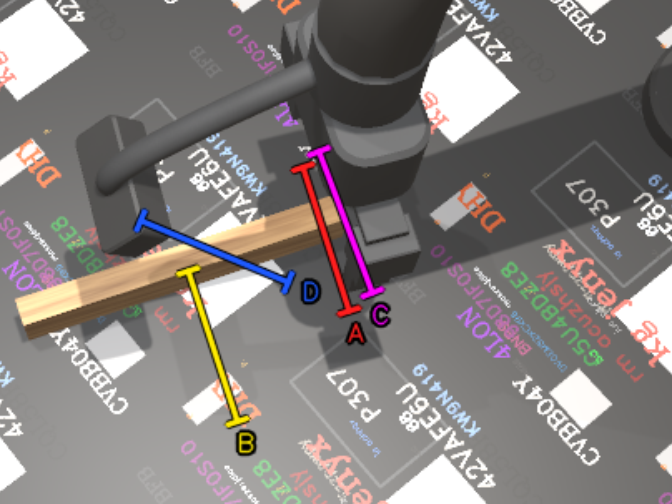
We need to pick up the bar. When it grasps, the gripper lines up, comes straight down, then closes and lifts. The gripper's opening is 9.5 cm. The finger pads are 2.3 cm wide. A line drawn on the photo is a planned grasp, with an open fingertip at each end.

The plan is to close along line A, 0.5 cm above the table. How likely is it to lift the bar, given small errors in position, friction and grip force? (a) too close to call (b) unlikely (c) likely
c
